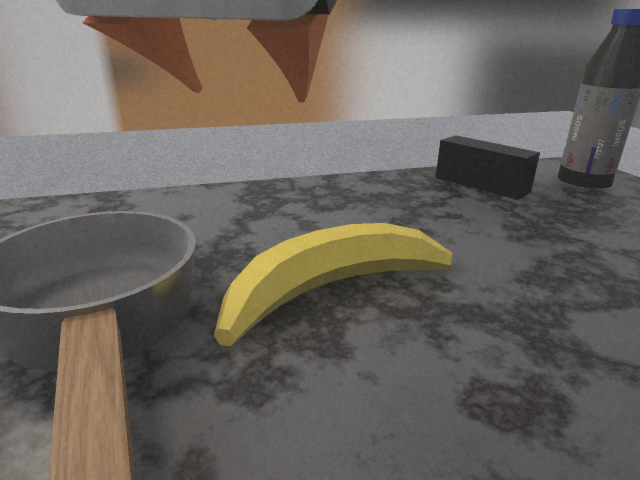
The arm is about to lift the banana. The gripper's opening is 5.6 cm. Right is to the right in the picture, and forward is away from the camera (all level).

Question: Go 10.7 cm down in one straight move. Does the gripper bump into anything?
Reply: Yes.
